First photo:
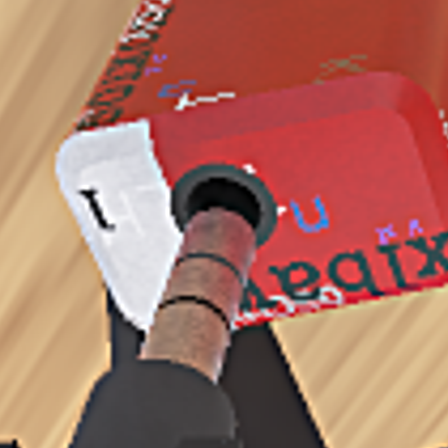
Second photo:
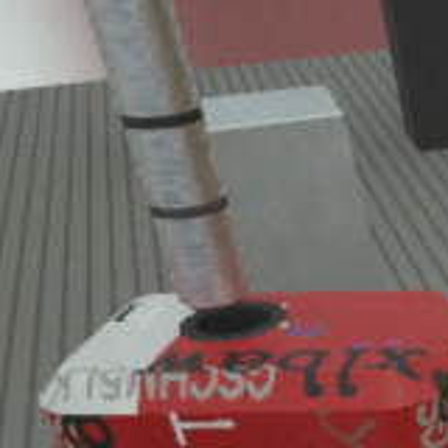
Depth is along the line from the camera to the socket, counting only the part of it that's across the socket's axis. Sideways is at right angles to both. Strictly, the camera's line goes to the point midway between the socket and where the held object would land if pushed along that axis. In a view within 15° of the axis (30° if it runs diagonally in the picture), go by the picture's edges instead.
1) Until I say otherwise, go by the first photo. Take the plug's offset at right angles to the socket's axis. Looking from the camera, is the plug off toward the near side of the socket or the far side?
Far side
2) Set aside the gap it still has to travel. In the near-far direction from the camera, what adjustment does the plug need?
Move it nearer the camera.
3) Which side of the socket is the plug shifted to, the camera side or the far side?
The far side, 1 mm.
